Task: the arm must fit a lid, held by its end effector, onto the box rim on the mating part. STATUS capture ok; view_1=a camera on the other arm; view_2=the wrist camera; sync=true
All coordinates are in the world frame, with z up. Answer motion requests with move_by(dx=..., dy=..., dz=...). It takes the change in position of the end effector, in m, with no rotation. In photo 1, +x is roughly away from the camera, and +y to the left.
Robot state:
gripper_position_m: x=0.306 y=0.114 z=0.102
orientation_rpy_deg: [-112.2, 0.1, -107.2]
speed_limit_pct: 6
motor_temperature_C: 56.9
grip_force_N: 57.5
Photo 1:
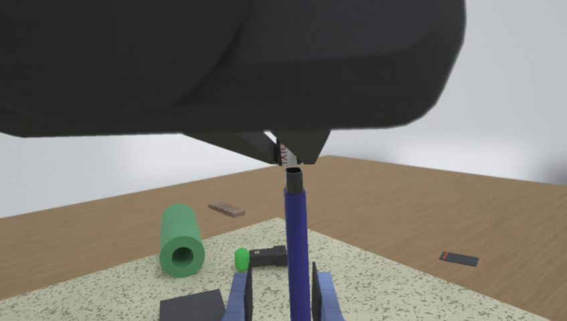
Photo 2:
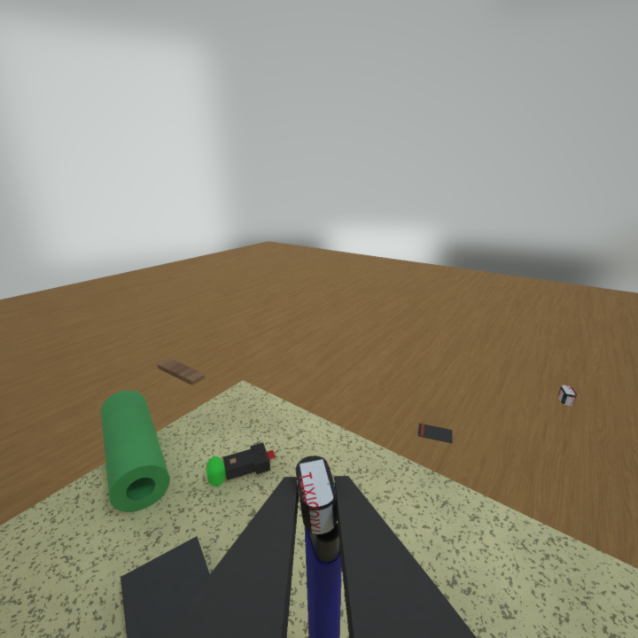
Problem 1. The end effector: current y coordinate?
0.114
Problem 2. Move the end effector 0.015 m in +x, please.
move_by(dx=0.015, dy=0.000, dz=0.000)
